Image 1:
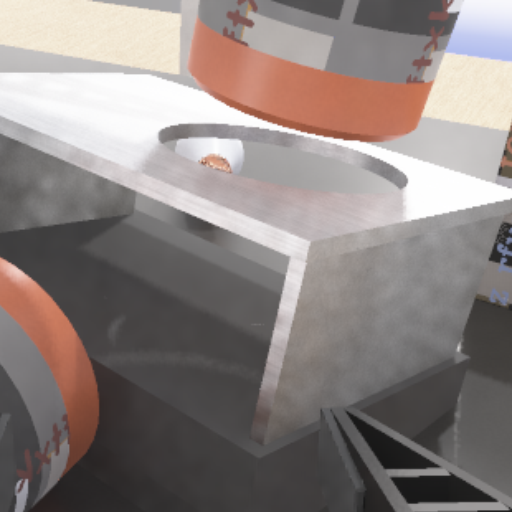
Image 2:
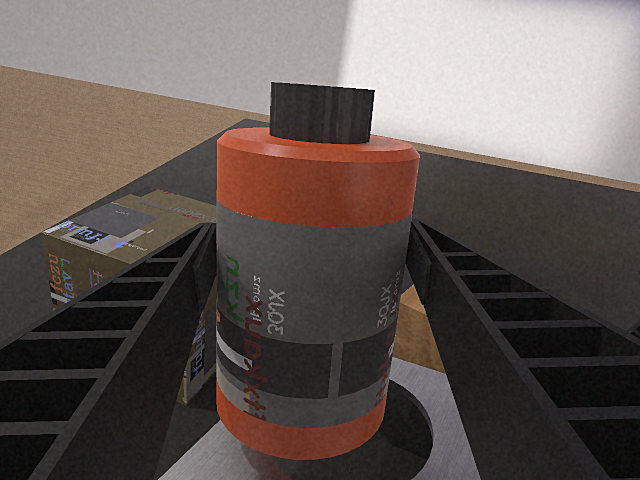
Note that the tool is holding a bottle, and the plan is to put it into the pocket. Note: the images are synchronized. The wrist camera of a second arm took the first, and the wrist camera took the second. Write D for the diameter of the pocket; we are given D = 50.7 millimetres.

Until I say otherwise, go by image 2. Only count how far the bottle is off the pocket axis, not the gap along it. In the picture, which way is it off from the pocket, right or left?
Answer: left
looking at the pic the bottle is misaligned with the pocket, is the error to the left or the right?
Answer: to the left
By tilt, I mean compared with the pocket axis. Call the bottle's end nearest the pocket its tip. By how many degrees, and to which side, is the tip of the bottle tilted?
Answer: 4.7° to the left
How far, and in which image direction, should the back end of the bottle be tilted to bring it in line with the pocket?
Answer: 4.7° to the left
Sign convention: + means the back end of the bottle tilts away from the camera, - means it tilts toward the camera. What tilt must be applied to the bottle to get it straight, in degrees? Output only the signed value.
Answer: -4.3
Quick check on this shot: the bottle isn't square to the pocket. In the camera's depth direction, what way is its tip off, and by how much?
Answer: Toward the camera, 4.3°
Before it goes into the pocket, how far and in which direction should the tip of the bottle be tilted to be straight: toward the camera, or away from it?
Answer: 4.3° away from the camera
